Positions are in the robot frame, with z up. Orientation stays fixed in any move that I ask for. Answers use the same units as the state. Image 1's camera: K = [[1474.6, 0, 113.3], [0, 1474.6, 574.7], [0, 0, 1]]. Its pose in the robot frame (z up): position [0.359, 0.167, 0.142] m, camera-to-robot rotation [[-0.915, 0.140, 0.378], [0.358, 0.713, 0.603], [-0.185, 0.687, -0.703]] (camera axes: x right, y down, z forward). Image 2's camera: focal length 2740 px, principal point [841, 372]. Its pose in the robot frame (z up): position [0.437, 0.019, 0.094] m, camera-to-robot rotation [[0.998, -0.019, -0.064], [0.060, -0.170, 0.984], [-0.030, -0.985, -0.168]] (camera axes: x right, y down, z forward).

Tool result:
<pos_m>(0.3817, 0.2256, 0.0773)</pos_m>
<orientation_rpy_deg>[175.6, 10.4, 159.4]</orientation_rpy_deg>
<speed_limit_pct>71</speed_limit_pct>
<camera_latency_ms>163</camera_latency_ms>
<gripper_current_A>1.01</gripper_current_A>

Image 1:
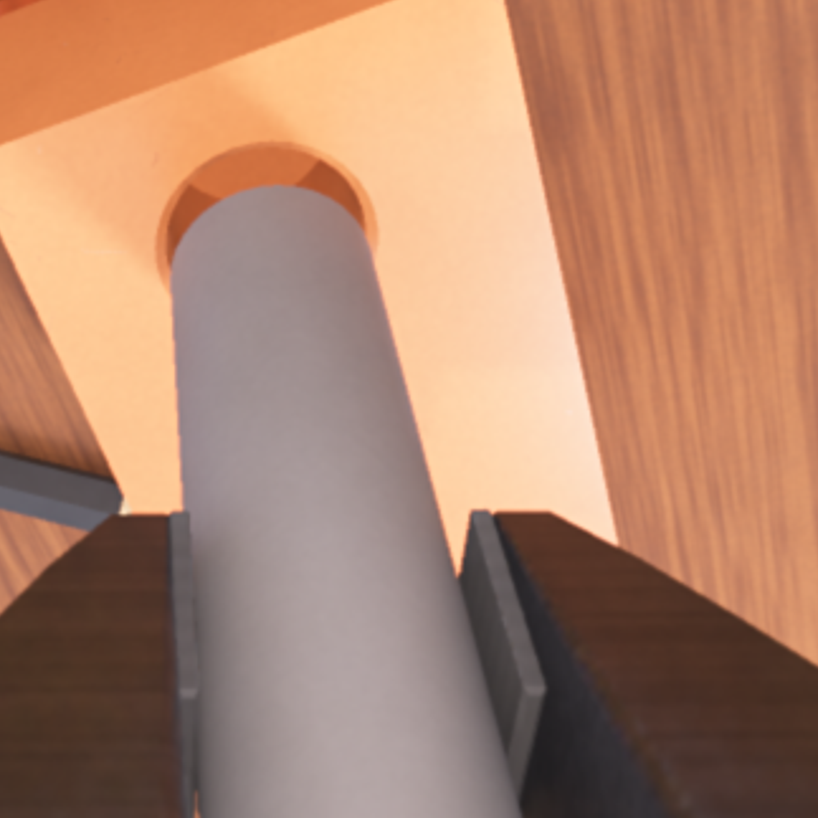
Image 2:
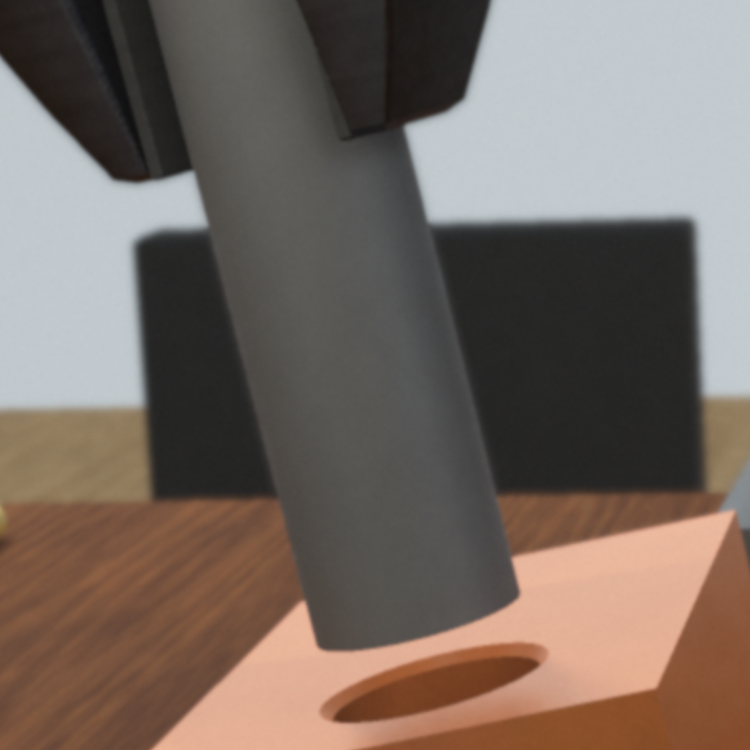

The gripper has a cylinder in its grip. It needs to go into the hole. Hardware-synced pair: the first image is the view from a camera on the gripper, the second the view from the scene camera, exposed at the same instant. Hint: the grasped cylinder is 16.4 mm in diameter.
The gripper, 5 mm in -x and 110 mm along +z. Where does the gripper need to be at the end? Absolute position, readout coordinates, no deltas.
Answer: (0.3767, 0.2256, 0.1873)

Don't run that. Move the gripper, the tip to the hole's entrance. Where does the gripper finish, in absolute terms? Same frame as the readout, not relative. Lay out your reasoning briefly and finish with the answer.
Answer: Now at (0.3817, 0.2256, 0.0773)
Move by (0.0010, -0.0001, -0.0052)
x: 0.3817 + 0.0010 = 0.3827
y: 0.2256 - 0.0001 = 0.2255
z: 0.0773 - 0.0052 = 0.0721
Answer: (0.3827, 0.2255, 0.0721)
